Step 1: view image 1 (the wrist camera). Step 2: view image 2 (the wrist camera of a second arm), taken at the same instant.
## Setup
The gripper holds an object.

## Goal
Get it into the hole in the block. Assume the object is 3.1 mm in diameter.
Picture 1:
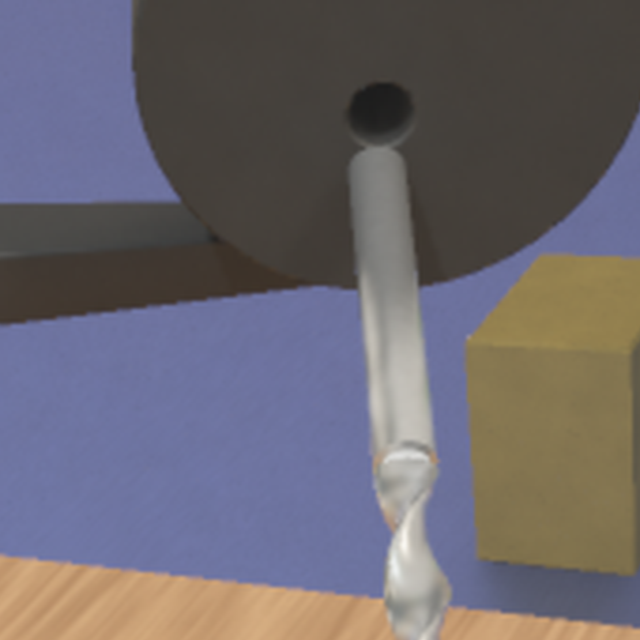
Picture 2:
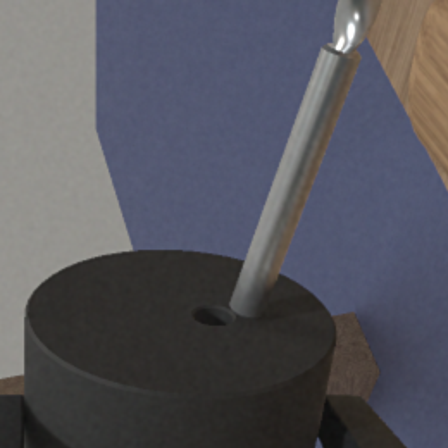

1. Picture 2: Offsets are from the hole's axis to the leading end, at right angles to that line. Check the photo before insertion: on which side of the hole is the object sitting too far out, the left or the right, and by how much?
The right, 2.7 mm
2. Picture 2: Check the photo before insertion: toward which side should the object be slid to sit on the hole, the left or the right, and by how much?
The left, 2.7 mm
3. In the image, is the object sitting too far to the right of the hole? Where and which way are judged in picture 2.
Yes
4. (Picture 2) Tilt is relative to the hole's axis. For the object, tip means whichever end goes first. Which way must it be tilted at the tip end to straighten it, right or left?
right
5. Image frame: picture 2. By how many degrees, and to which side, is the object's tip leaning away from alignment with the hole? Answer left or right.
11.3 degrees, left
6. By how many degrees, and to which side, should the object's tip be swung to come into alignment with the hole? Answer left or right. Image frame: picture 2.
11.3 degrees, right
